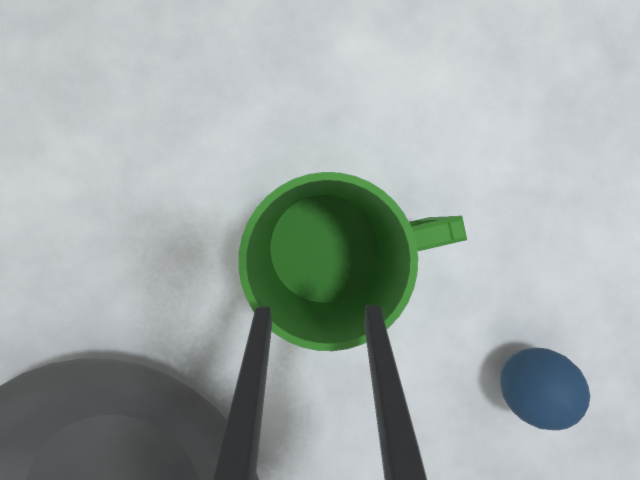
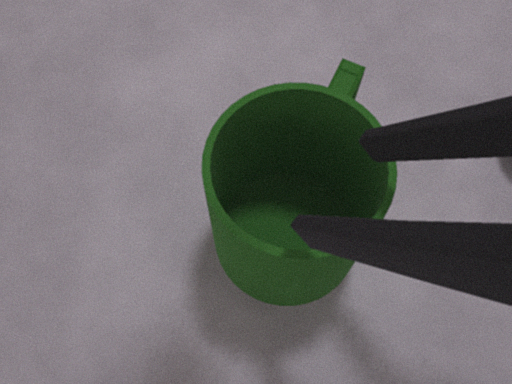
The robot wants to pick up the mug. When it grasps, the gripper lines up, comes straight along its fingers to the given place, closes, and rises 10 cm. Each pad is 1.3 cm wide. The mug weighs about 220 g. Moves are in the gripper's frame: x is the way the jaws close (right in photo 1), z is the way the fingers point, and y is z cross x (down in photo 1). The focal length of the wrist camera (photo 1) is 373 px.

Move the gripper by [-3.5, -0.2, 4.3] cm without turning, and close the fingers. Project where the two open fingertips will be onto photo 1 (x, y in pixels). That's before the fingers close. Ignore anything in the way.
[208, 246] and [285, 245]

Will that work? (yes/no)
yes
